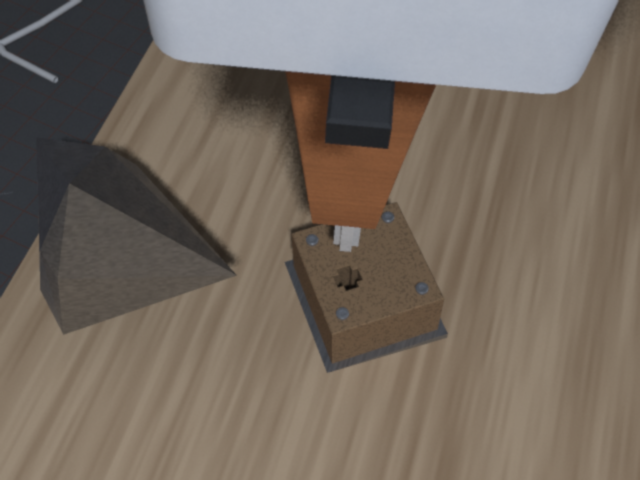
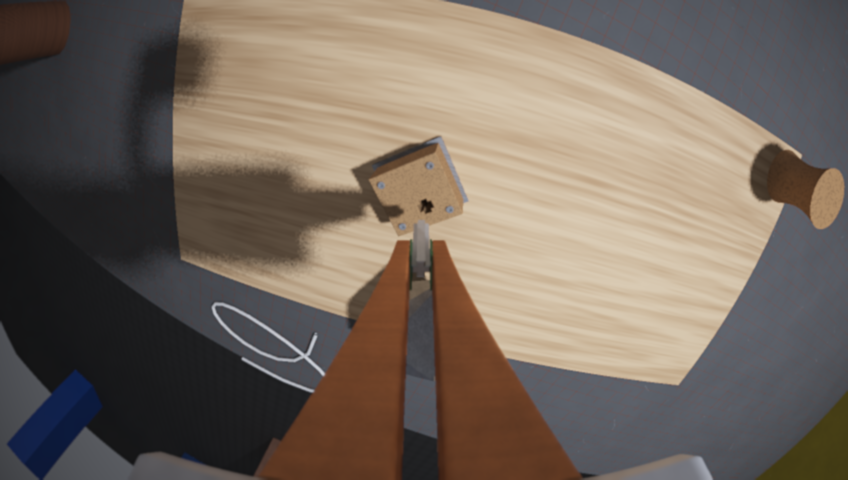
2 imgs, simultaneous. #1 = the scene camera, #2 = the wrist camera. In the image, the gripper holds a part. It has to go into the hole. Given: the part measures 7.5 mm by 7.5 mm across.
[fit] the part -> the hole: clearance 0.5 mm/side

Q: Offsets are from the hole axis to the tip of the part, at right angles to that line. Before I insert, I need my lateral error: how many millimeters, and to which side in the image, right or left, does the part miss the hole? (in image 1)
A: 1 mm, left
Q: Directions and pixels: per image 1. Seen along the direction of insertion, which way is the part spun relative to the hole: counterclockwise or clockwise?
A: It's spun clockwise.
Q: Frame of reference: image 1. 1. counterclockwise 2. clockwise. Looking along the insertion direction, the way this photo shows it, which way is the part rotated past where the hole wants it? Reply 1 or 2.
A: 2
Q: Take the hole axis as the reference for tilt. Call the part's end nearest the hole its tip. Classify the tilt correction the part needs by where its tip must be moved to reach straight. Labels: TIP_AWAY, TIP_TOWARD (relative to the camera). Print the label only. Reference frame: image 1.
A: TIP_TOWARD
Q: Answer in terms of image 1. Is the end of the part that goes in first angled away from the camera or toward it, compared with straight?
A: away
